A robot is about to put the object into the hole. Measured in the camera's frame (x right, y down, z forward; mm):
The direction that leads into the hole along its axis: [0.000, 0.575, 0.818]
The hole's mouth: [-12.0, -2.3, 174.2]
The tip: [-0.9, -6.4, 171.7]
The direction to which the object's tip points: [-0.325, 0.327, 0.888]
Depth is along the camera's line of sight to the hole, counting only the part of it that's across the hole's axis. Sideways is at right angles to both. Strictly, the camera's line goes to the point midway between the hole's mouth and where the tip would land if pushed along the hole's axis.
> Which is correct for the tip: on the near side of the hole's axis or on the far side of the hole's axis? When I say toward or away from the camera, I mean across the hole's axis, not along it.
Far side
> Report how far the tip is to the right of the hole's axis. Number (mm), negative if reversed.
11
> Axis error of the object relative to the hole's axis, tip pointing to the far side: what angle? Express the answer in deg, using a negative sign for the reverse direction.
16
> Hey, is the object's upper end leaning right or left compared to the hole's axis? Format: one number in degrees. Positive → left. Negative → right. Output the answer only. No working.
-18
